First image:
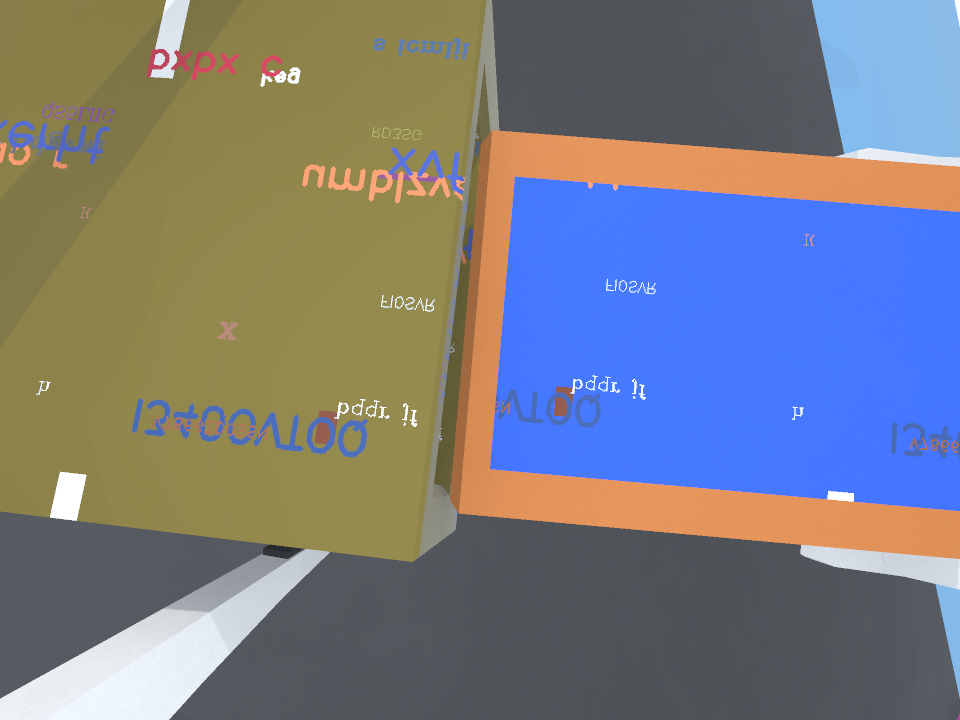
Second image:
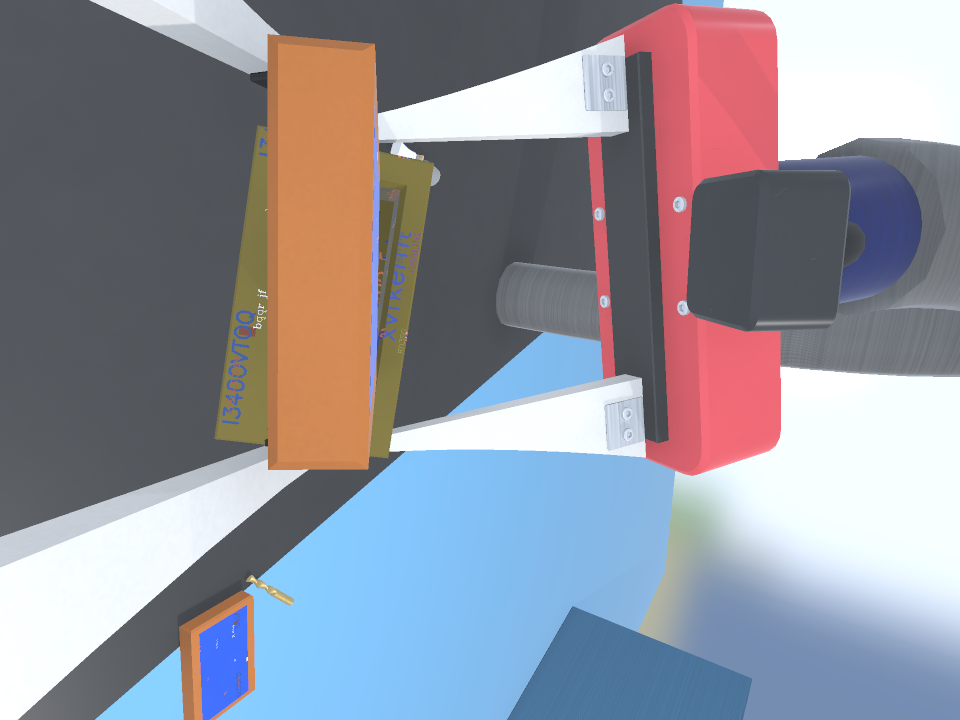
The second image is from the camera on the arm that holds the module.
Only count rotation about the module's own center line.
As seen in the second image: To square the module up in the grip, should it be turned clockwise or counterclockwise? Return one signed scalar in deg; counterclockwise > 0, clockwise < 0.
2
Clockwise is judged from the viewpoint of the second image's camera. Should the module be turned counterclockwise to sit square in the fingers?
yes
